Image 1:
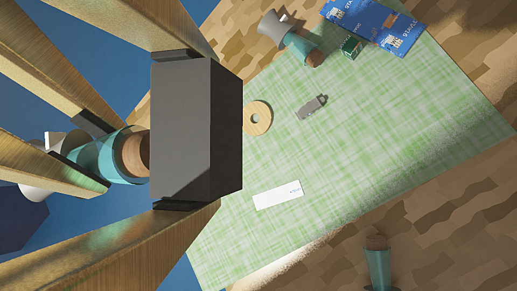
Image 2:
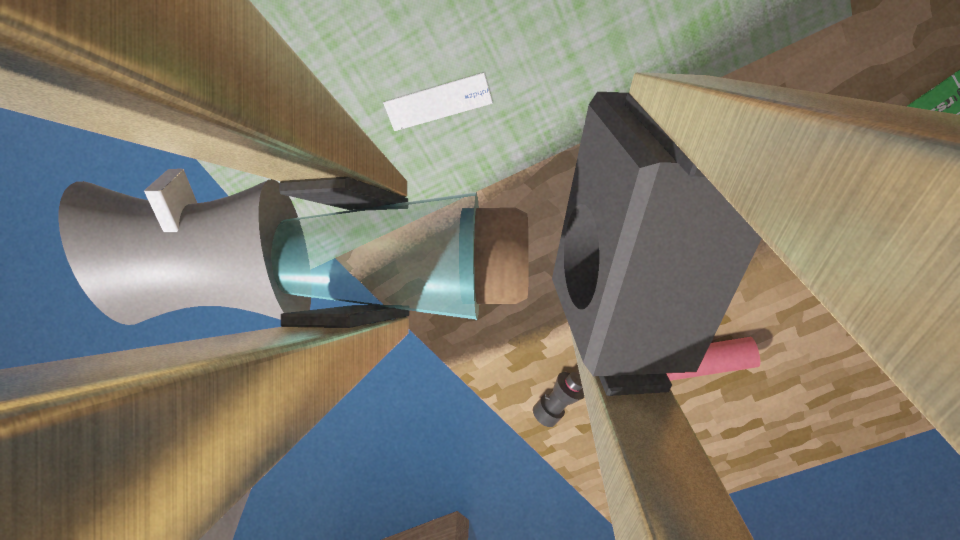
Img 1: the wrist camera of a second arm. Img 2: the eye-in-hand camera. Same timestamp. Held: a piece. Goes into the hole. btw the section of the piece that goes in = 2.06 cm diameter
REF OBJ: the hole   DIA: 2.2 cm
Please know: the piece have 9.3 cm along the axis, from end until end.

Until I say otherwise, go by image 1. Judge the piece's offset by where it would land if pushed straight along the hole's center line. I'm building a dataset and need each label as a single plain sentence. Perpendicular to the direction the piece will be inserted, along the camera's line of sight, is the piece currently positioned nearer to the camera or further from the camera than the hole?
It is positioned further from the camera.
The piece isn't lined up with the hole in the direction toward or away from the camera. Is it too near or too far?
Too far
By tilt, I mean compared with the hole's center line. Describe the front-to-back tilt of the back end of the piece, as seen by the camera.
Leaning away from the camera
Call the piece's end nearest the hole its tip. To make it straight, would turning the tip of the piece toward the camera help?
No
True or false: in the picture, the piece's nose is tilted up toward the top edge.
True
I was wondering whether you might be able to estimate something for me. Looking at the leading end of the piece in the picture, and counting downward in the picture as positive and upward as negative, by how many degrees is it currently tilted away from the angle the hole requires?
-7°
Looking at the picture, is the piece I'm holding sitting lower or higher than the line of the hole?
lower
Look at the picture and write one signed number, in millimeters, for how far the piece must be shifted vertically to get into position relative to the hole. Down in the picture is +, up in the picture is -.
-2.2 mm
